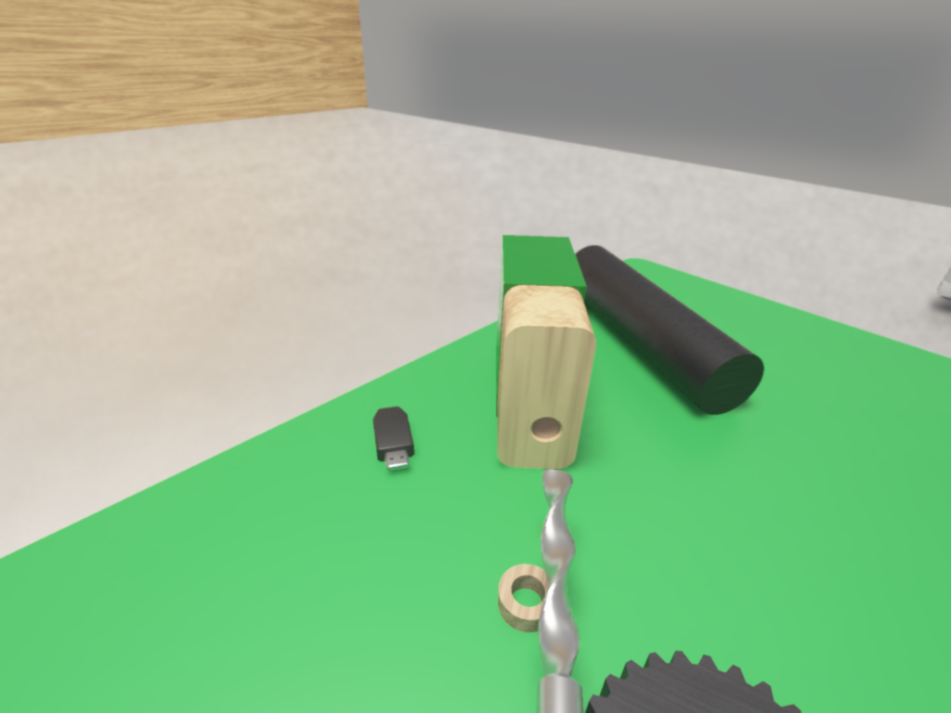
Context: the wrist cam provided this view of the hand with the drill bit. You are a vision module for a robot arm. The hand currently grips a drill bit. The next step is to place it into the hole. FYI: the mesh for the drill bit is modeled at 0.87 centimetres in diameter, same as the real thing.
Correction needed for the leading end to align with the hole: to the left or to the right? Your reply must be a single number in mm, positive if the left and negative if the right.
1.7
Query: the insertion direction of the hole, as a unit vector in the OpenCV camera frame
[0.03, -0.55, 0.83]
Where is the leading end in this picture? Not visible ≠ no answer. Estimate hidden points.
(557, 475)
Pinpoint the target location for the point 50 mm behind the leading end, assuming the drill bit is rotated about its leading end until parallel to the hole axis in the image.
(583, 661)
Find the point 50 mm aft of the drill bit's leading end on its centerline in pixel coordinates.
(559, 658)
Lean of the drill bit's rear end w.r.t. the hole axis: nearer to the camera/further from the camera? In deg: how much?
nearer, 1°
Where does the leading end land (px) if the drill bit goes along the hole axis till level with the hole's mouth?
(549, 413)
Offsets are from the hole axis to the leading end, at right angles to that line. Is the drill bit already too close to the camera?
Yes
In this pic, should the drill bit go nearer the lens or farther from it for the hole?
Farther
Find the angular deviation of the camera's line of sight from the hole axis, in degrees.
42°
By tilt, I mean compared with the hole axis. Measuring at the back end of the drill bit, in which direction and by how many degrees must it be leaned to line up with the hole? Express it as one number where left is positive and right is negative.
-5°
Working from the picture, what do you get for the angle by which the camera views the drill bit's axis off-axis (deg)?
46°
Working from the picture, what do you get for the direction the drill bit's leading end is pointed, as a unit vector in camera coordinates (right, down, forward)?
[0.13, -0.54, 0.83]
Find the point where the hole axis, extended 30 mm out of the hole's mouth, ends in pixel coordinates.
(555, 499)
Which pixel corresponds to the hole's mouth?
(546, 429)
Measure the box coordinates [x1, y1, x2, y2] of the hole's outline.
[531, 418, 560, 440]
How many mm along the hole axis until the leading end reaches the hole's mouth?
26.9 mm
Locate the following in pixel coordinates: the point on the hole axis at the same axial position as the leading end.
(554, 491)
